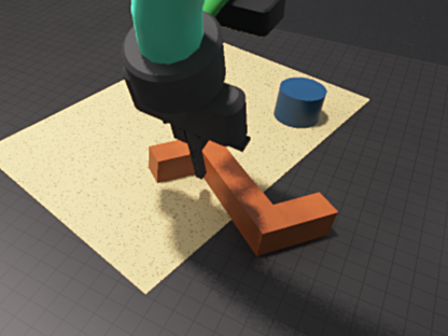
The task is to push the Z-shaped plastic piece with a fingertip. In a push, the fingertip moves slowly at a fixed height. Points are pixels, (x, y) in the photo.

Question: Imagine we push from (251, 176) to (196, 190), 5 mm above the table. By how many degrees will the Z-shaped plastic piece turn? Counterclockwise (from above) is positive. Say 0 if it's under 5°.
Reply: 28
